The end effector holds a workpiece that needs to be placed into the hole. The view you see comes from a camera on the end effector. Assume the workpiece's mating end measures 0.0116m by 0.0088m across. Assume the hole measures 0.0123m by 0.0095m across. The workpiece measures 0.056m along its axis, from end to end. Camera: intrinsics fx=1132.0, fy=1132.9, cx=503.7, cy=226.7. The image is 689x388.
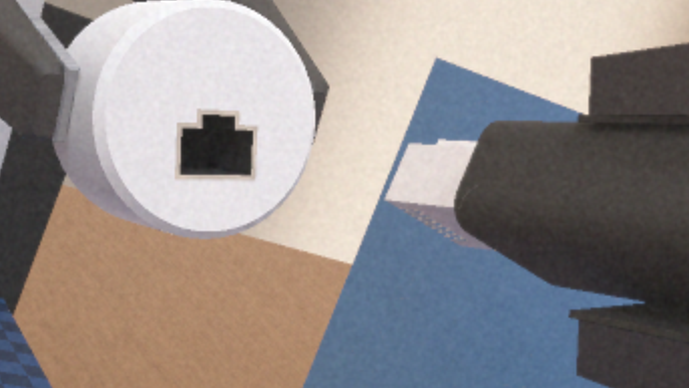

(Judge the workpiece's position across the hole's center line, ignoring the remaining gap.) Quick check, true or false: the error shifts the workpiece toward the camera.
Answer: True

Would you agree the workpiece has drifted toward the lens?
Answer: Yes

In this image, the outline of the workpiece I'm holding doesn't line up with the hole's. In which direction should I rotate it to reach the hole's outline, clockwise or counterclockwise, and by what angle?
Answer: Counterclockwise, 26°.

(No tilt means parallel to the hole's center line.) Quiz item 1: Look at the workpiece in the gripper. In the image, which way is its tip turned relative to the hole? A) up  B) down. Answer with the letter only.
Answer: B
